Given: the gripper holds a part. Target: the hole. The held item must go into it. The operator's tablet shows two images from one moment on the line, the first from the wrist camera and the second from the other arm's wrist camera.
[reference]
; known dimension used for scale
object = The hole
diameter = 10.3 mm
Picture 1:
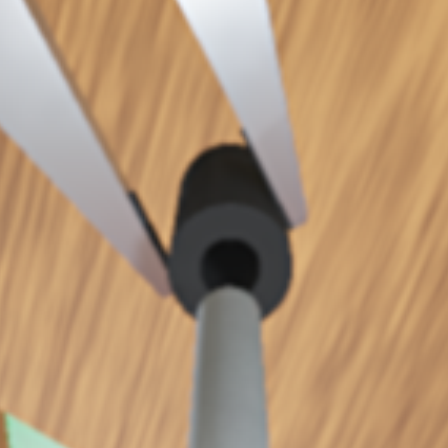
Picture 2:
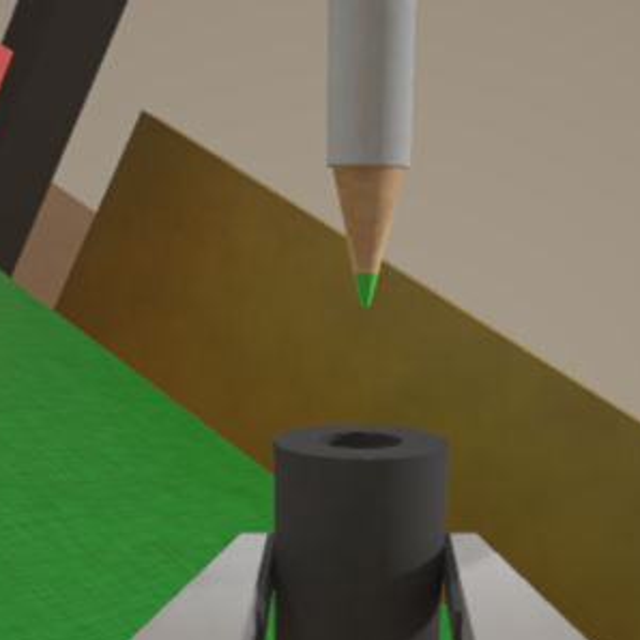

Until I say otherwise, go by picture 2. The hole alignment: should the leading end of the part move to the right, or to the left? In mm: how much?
Left, 0.2 mm

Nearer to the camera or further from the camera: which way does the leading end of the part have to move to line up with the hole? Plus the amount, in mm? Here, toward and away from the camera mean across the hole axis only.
Further, 0.2 mm
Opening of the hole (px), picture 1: (230, 268)
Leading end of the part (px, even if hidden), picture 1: (228, 292)
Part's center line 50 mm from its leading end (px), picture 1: (228, 394)
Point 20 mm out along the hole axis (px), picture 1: (230, 299)
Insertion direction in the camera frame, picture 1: [0.04, -0.43, 0.90]
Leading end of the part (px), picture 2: (365, 306)
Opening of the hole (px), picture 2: (361, 440)
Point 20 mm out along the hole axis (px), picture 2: (364, 271)
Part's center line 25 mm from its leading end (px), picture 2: (369, 75)
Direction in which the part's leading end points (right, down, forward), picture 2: [-0.02, 0.96, 0.27]
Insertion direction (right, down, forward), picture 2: [-0.02, 0.96, 0.27]
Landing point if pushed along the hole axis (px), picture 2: (362, 440)
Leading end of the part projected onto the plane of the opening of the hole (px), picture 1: (228, 267)

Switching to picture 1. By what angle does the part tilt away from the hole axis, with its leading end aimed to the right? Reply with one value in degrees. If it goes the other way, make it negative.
0

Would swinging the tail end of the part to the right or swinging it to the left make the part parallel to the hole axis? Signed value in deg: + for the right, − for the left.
0

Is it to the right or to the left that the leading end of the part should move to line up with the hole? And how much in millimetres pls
Right, 0.2 mm
